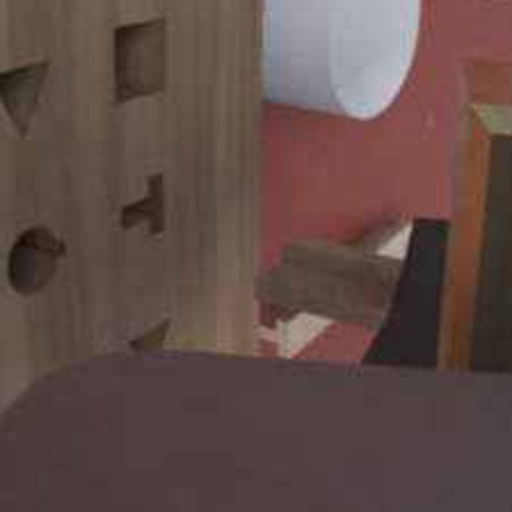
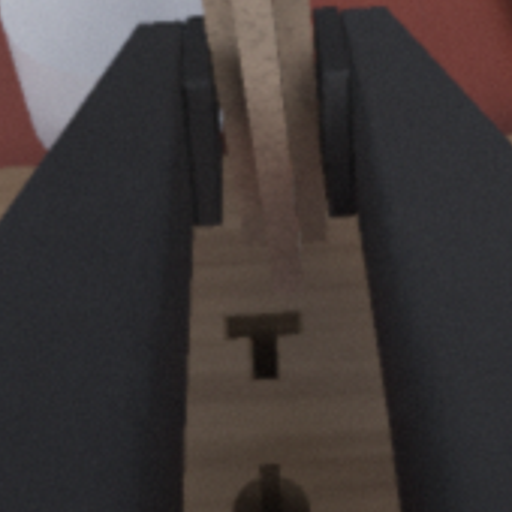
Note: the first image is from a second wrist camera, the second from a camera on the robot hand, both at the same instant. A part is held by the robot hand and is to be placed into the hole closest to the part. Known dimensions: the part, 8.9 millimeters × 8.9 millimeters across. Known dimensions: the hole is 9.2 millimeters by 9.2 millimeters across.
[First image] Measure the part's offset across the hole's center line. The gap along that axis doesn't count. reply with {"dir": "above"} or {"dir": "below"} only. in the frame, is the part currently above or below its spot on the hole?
{"dir": "below"}
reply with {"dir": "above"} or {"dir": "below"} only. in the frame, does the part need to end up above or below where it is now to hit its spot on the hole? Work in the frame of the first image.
{"dir": "above"}
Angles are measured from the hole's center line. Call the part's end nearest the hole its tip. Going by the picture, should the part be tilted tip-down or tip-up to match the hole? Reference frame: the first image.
tip-up
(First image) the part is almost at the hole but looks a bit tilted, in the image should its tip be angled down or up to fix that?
its tip should be angled up.
